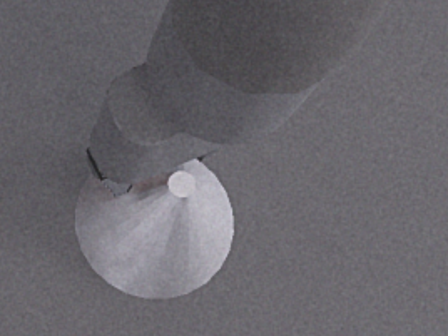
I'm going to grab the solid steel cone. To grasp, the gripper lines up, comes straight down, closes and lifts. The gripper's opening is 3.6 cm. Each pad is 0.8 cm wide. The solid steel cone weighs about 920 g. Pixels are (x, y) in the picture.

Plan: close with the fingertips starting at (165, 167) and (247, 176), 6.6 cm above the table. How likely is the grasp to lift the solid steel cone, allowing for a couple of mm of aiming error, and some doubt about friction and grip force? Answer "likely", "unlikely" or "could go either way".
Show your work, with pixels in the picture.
Way in: clear.
Between the pads: nothing. They close 0.5 cm short of it.
Answer: unlikely
